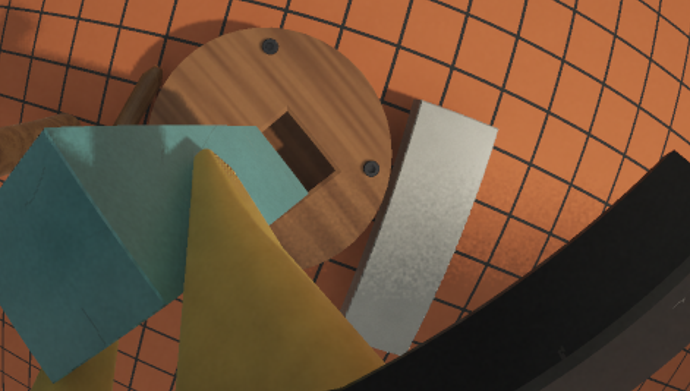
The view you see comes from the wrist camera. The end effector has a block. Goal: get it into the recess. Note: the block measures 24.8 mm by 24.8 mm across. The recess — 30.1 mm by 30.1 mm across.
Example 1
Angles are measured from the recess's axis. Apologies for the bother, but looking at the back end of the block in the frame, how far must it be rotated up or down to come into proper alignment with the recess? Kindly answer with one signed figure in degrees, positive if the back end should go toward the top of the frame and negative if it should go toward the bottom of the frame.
-4°
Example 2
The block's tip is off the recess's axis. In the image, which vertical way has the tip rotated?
Down
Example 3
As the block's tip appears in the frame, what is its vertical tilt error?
Tip tilted down
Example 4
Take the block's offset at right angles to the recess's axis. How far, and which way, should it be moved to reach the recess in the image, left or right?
3.6 mm right
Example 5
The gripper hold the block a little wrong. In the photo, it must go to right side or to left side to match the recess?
Right side
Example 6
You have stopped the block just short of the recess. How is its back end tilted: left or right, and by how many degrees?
Left, 6°
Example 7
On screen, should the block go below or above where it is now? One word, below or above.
below
